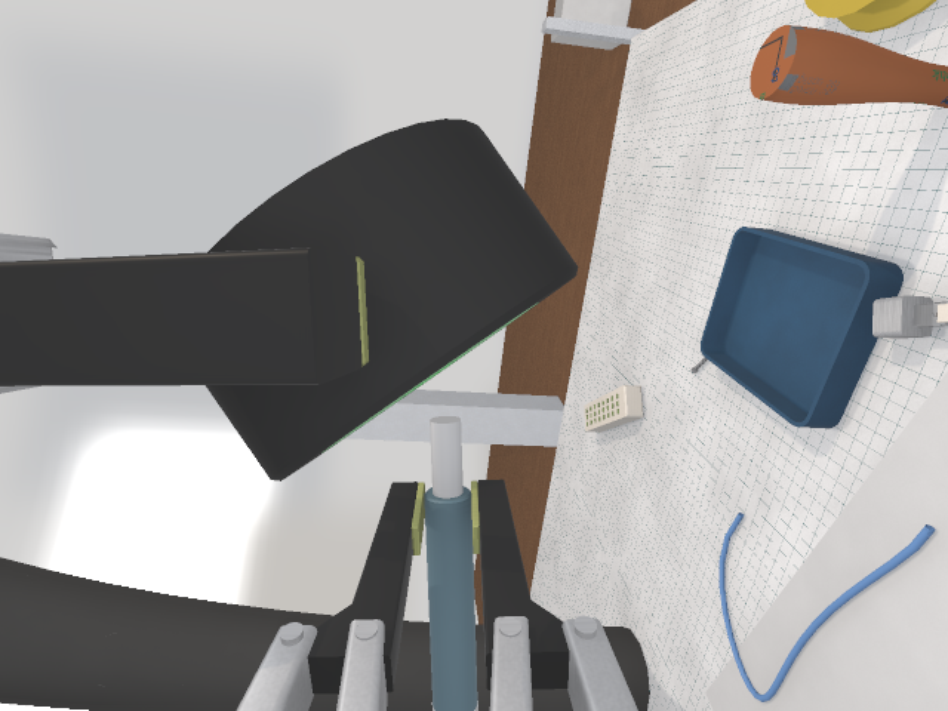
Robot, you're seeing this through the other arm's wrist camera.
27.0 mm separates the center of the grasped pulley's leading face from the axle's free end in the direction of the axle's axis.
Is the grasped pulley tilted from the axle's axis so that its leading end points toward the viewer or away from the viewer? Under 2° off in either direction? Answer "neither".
toward
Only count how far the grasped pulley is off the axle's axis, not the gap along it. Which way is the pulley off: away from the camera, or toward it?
toward
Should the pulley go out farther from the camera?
Yes
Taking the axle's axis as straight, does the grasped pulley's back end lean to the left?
yes
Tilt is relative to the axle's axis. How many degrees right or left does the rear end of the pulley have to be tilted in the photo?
33° right.
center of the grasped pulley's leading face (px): (432, 376)
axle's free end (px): (445, 419)
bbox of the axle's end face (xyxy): [429, 415, 460, 423]
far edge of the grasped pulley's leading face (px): (443, 370)
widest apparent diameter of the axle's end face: 31 px
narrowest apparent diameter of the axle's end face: 8 px
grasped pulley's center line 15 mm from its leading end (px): (370, 286)
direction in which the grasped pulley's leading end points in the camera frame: [0.57, 0.82, -0.01]
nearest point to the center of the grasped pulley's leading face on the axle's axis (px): (442, 332)
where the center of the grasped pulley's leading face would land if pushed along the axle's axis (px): (439, 562)
